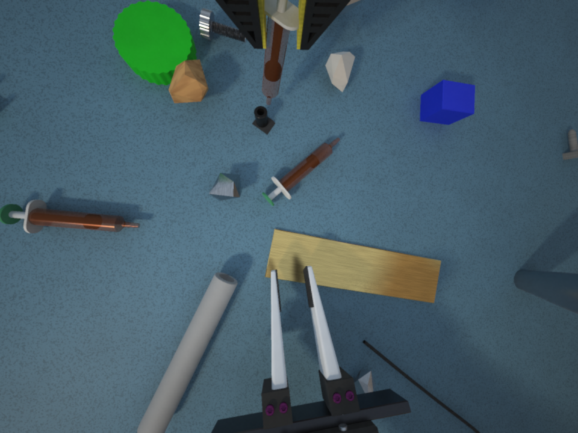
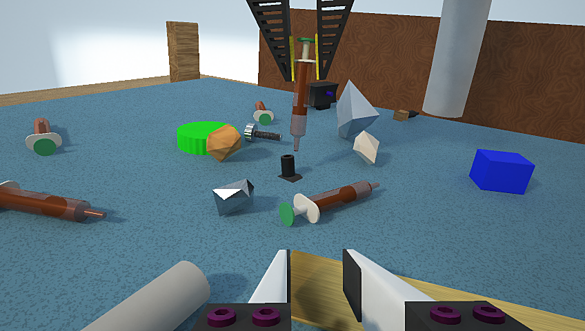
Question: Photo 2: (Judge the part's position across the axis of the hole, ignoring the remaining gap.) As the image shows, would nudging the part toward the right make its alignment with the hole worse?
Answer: Yes

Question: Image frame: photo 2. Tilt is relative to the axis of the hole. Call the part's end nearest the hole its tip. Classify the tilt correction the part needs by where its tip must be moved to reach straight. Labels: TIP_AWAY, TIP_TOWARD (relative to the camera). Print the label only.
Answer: TIP_AWAY

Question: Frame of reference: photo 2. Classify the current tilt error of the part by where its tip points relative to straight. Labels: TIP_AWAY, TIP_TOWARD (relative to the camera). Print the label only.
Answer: TIP_TOWARD

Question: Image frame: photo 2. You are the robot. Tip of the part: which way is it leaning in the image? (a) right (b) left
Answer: b

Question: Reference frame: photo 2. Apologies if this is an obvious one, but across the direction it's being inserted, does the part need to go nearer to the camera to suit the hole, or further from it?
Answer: nearer
